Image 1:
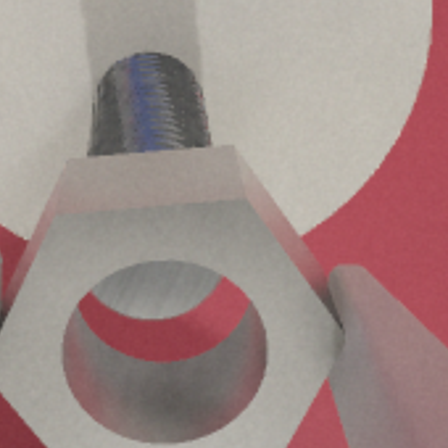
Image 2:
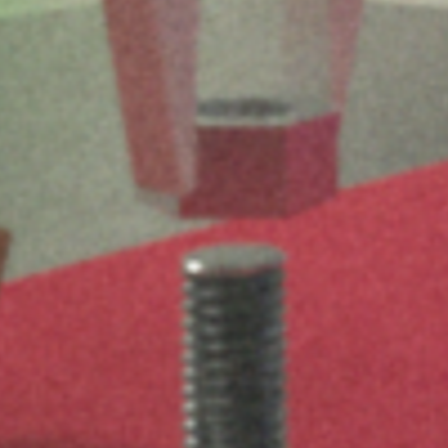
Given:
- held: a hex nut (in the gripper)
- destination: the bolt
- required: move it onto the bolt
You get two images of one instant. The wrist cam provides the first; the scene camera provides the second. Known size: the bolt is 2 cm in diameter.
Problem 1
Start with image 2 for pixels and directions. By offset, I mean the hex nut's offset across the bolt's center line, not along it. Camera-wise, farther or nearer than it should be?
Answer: Nearer

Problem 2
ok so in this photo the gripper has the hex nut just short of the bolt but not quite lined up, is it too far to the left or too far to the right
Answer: too far to the right

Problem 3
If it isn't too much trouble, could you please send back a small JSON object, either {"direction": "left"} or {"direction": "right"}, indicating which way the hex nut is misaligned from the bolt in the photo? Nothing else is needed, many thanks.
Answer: {"direction": "right"}

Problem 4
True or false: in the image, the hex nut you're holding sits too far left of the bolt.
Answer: False

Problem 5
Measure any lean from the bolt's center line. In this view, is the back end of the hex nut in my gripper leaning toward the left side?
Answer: No
